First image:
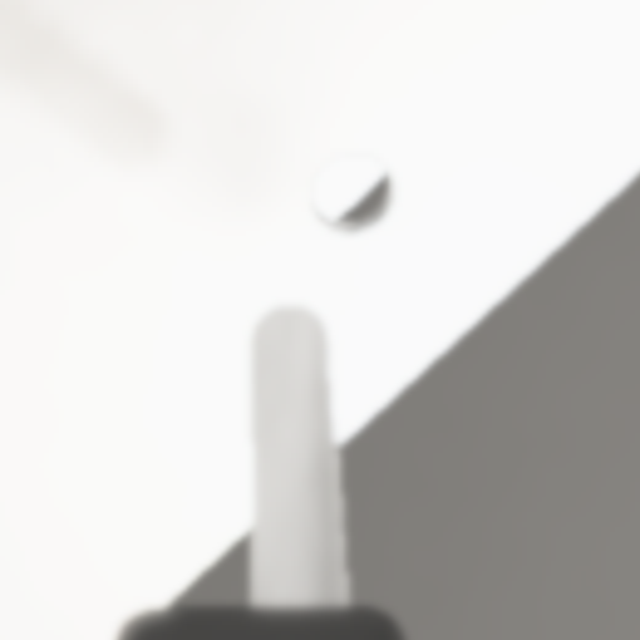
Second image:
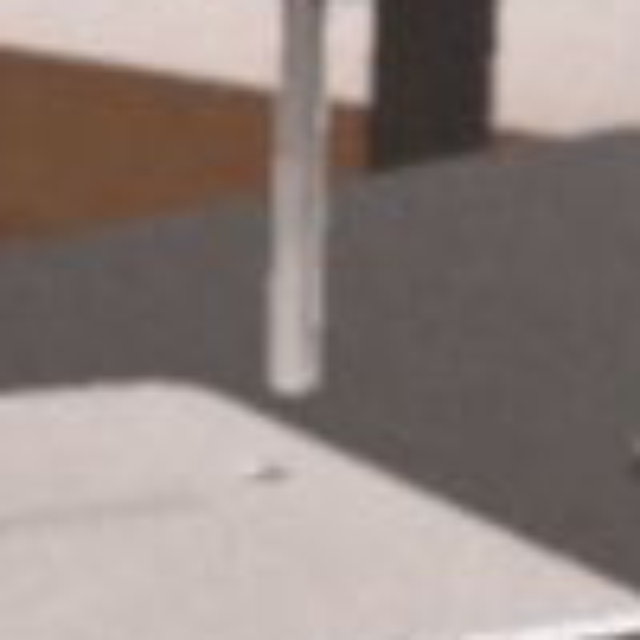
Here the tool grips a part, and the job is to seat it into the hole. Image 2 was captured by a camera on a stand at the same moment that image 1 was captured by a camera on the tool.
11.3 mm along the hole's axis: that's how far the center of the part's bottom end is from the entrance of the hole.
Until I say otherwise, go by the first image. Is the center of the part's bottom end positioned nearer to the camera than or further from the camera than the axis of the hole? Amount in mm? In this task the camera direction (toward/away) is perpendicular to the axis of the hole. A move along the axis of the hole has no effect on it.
Further, 2.6 mm

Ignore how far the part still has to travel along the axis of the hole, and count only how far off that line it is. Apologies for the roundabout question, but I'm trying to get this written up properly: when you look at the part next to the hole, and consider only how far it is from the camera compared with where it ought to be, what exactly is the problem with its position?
It's too far from the camera

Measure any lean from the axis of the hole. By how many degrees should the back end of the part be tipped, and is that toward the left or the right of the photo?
5°, toward the right.

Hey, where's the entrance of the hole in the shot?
(353, 194)

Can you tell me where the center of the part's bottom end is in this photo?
(289, 333)

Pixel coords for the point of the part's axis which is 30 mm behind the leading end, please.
(298, 591)

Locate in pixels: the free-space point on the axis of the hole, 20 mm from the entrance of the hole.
(395, 331)

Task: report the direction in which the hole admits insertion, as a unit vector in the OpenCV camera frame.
[-0.09, -0.58, 0.81]

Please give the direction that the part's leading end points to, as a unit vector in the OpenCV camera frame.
[0.00, -0.58, 0.81]

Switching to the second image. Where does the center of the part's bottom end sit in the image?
(293, 387)

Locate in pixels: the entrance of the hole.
(264, 474)

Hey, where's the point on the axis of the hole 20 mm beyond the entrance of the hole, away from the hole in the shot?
(273, 294)

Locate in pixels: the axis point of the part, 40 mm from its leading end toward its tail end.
(304, 23)

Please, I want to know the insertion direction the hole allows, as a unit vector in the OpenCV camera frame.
[-0.06, 0.99, 0.14]

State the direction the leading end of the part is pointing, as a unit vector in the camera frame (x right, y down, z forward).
[-0.04, 0.97, 0.22]

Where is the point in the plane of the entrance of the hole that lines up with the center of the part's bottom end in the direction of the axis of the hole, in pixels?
(288, 489)

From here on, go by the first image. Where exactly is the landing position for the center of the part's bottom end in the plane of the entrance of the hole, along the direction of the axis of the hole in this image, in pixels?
(272, 257)
